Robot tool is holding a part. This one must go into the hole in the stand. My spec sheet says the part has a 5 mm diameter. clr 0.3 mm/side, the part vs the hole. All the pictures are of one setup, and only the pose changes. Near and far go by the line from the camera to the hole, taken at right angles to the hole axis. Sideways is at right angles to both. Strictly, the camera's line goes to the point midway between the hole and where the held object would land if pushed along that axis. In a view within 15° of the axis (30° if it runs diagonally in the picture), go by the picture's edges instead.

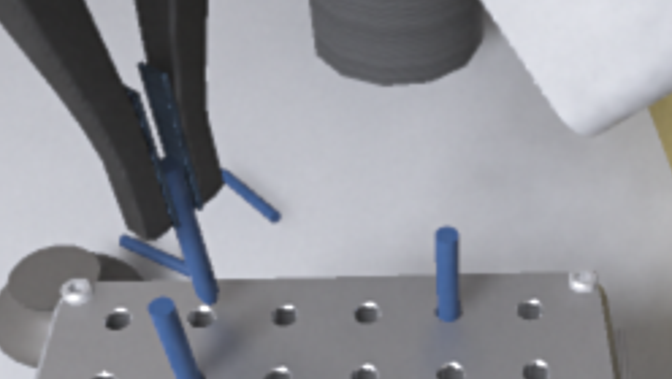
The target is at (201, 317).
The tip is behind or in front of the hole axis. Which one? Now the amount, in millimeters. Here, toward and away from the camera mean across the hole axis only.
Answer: behind, 2 mm
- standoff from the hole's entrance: 2 mm

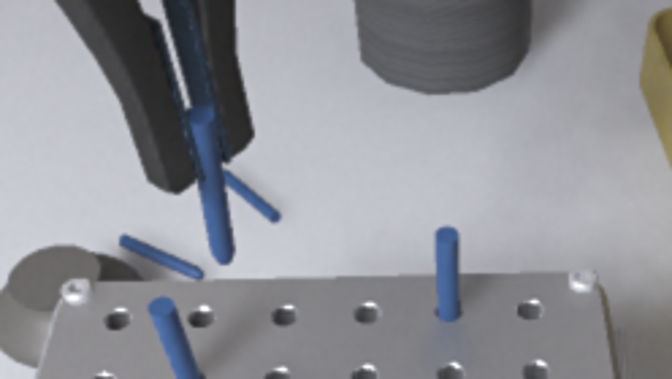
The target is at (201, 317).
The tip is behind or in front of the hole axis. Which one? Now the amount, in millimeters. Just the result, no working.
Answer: in front, 4 mm
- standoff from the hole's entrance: 18 mm

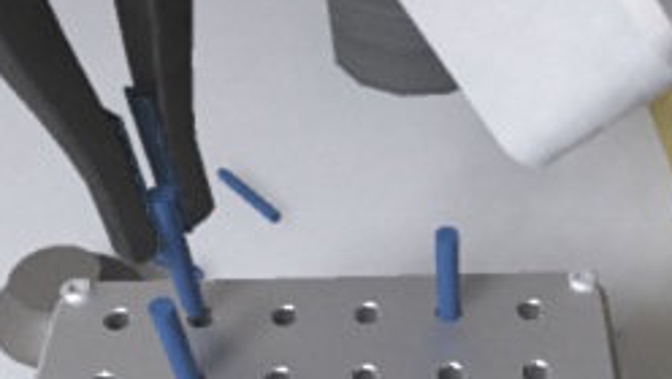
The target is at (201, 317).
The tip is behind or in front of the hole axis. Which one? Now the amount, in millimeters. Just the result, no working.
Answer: behind, 2 mm
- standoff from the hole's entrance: 0 mm

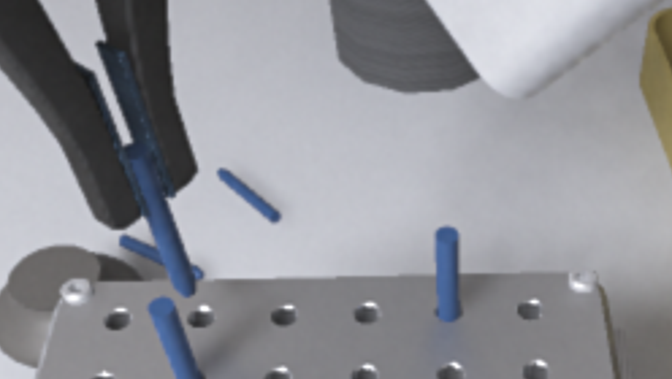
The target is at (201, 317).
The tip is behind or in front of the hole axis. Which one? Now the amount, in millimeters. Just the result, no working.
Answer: in front, 1 mm
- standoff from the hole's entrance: 9 mm

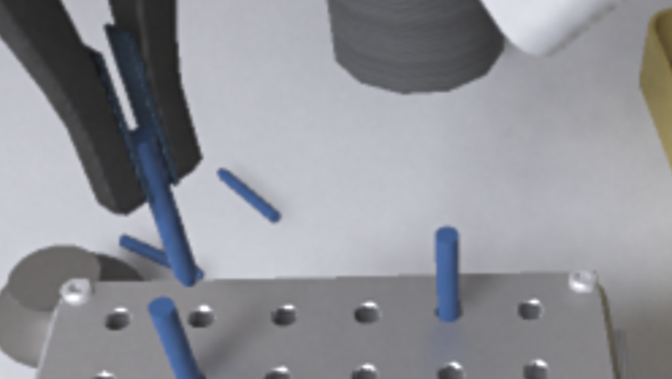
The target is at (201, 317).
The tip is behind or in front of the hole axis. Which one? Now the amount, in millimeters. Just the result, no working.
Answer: 0 mm
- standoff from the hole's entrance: 11 mm

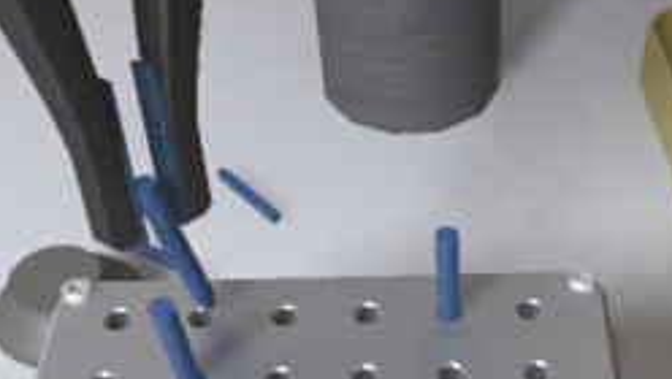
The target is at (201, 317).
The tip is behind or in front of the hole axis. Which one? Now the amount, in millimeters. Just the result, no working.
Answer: behind, 1 mm
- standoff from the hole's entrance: 2 mm
